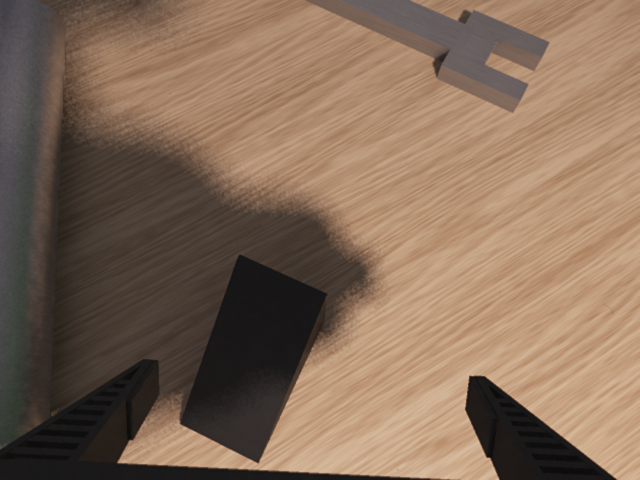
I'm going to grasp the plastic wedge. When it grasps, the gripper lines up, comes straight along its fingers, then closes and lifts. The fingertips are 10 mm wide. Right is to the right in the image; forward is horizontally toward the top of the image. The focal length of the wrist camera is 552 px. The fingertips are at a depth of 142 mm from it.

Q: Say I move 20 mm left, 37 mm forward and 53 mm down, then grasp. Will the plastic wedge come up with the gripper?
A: No

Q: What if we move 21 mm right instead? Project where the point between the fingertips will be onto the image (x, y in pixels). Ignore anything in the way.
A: [396, 385]

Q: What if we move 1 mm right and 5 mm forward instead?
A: [317, 365]

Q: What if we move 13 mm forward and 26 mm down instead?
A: [312, 351]

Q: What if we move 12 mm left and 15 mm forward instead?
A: [268, 328]
